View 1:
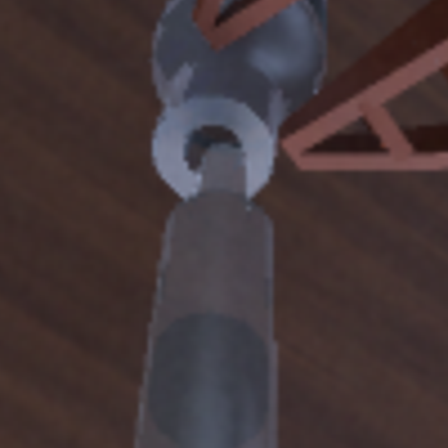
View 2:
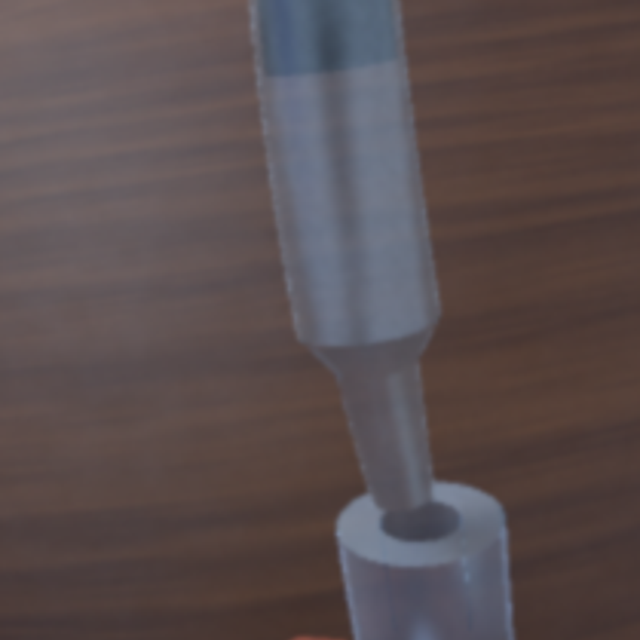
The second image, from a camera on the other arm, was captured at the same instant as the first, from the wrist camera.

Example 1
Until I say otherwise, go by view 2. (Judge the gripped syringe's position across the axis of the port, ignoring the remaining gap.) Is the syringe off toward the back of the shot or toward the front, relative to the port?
Toward the front

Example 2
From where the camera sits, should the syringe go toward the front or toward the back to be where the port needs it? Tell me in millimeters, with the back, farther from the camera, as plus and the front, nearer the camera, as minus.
+1.1 mm
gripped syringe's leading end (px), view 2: [402, 495]
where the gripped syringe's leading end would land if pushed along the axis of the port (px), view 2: [406, 528]
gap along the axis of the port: 2.9 mm
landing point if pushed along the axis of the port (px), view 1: [227, 152]
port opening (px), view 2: [420, 520]

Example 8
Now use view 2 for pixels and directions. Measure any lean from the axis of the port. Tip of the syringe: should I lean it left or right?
Left.

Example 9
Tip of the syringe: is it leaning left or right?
Right.
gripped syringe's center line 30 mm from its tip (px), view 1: [211, 352]
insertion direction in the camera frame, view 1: [-0.01, -0.29, 0.96]
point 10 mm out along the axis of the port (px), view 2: [409, 399]
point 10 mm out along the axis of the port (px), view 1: [201, 195]
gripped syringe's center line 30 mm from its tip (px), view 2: [332, 74]
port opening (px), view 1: [213, 152]
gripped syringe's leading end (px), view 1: [224, 164]

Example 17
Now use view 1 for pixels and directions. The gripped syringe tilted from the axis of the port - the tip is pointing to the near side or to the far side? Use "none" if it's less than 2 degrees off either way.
near side

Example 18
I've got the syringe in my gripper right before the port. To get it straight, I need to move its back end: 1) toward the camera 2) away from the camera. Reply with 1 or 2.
1

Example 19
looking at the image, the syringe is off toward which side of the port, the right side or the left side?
the right side

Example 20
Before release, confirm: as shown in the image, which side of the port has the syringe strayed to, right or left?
Right
